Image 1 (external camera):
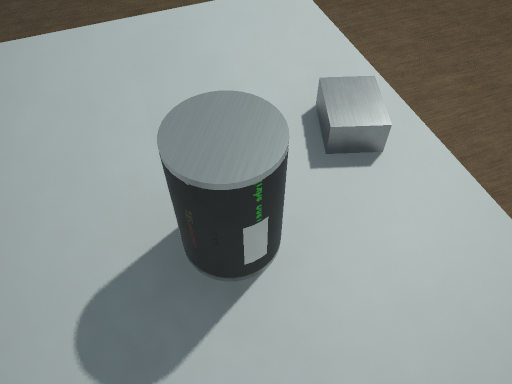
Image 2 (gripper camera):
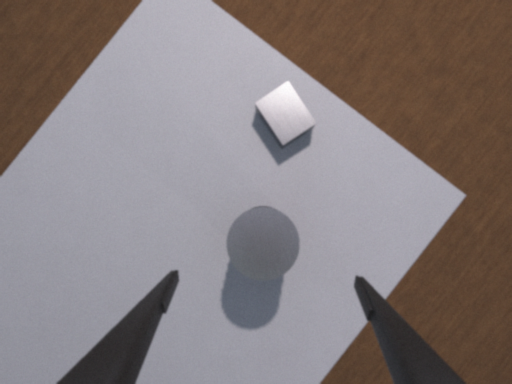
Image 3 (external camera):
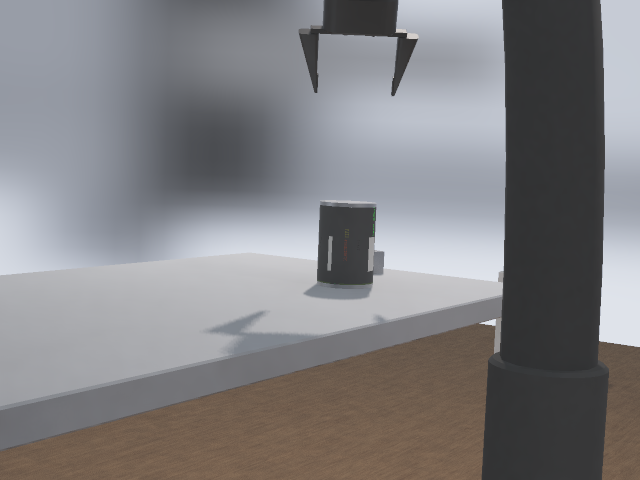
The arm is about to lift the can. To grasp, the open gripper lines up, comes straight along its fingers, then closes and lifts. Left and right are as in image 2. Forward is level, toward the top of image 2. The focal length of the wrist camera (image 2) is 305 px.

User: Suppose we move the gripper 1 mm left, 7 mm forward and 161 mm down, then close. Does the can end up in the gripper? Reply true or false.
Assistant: true

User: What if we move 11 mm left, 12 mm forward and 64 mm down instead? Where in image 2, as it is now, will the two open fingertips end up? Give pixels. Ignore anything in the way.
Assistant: (187, 239) and (314, 243)

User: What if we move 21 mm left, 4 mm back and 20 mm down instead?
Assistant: (154, 273) and (310, 278)

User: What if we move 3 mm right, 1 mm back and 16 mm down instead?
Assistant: (191, 270) and (351, 276)

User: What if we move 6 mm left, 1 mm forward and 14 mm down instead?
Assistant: (175, 267) and (336, 272)

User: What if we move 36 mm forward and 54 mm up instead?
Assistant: (139, 214) and (397, 220)

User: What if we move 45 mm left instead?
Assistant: (97, 274) and (270, 280)

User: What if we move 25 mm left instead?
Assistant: (133, 274) and (307, 280)

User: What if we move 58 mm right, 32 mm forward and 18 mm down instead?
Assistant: (283, 215) and (443, 219)
